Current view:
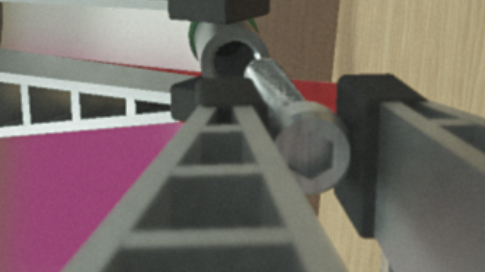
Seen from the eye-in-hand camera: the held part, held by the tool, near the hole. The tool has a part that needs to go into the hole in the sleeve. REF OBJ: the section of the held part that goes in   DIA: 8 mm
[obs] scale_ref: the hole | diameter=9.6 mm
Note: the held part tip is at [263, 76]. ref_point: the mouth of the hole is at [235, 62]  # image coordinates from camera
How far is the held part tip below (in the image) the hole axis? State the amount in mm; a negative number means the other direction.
-0.2
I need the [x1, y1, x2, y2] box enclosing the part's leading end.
[244, 57, 282, 94]
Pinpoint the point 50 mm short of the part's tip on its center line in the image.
[306, 148]
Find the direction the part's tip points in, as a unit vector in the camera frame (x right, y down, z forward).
[-0.01, -0.27, 0.96]
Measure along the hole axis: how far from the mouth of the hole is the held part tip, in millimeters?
Unclear when looking along the axis: about 5 to 23 mm. A look from the side would help.
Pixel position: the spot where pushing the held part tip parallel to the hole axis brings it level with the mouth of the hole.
[254, 61]
